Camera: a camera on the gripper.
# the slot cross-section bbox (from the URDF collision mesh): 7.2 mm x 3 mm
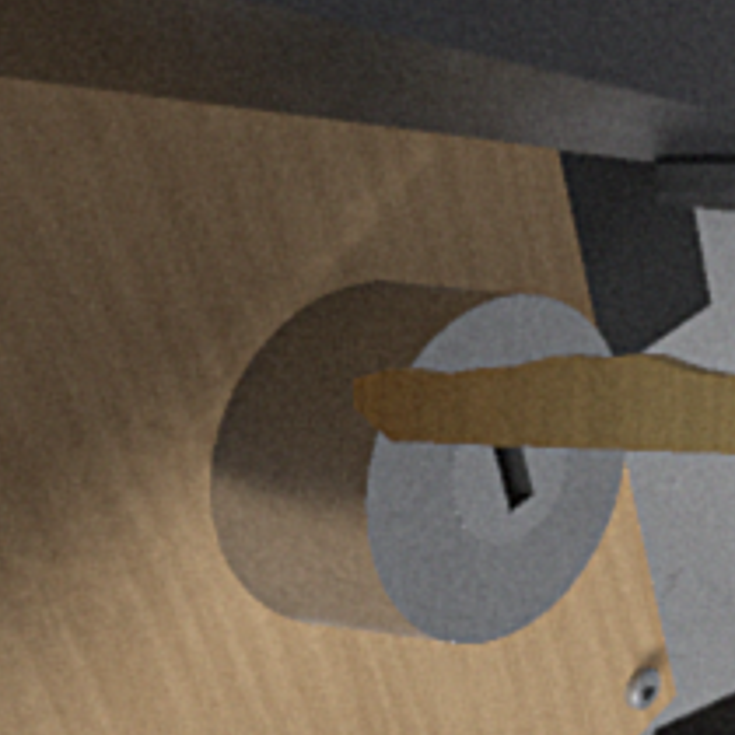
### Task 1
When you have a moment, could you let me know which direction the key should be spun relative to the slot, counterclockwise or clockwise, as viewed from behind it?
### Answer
Counterclockwise
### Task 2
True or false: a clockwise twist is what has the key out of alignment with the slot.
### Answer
True
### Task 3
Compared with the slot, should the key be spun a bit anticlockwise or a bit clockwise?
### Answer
anticlockwise
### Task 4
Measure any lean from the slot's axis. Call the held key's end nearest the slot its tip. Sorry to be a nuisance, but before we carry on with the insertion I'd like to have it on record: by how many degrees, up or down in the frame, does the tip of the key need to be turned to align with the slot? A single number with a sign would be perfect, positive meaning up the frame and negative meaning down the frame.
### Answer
+4°
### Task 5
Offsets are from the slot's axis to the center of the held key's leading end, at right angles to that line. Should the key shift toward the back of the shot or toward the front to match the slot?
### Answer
Toward the back
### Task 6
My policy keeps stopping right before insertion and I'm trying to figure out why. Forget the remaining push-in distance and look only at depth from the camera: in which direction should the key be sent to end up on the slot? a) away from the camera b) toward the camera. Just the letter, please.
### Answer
a
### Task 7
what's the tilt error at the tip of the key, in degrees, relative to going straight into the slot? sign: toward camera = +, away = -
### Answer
-2°
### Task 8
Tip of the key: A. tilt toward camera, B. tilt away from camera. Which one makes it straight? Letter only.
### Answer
A
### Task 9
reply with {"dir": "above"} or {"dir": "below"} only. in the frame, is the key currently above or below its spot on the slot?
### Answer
{"dir": "above"}
